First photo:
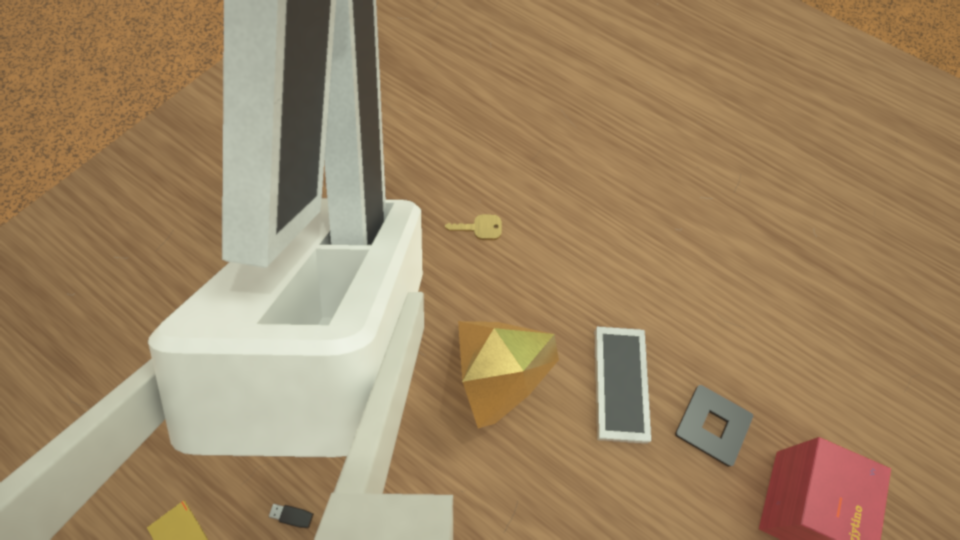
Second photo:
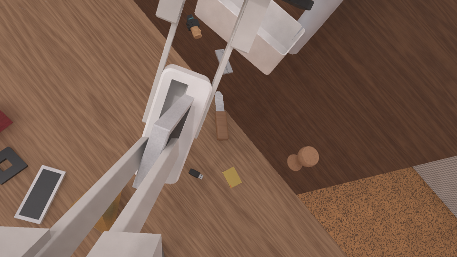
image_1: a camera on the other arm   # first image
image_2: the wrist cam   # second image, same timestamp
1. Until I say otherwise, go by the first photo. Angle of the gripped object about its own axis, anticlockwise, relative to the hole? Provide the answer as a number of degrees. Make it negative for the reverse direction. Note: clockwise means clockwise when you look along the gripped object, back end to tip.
-1
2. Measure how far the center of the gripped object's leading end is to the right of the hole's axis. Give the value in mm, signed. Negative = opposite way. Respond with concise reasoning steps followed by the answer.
Tip at [277, 234], hole at [321, 281]
Gap along the axis ≈ 8.7 mm
Pushed straight in, it lands at [282, 275]
Its miss has a component of 37.7 px to the left
Scale that way ≈ 5.23 px/mm
Offset = 37.7 / 5.23 = 7.2 mm
Final answer: -7.2
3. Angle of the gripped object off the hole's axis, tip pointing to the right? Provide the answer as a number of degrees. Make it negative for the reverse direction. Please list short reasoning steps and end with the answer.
Tip at [277, 234]
30 mm back along its center line: [285, 75]
If it were straight, that would be at [258, 72]
The difference has a component of 26.6 px to the right
At about 5.97 px/mm, that's 26.6 / 5.97 = 4.5 mm
Its back end leans asin(4.5 / 30) = 9° that way, so its tip points to the left
Final answer: -9
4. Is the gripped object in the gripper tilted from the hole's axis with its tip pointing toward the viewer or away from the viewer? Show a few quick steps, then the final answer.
If it were straight, the gripped object would be seen about 73° from end-on
It's seen about 69° from end-on
Its back end leans 73 - 69 = 4° toward the viewer, so its tip points away from the viewer
Final answer: Away
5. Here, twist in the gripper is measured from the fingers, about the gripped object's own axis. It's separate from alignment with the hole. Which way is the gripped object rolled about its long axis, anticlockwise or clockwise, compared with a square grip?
Clockwise
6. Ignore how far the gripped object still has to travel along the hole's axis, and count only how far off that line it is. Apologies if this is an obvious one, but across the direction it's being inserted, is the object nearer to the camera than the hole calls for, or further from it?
further
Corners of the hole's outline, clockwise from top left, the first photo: [315, 248], [369, 249], [328, 325], [256, 324]
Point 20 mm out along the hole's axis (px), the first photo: [311, 181]
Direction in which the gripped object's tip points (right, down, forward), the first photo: [-0.18, 0.90, 0.39]
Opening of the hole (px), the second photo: [171, 106]
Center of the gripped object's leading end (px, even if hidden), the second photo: [181, 117]
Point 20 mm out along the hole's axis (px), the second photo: [169, 114]
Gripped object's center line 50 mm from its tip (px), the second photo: [164, 140]
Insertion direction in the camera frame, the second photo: [-0.12, -0.37, 0.92]
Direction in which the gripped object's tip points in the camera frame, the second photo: [0.02, -0.31, 0.95]
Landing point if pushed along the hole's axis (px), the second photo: [181, 113]
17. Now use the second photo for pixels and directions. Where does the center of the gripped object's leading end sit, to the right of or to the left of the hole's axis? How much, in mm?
Right, 7.9 mm
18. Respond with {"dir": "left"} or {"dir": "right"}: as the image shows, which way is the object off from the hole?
{"dir": "right"}
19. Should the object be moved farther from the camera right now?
No
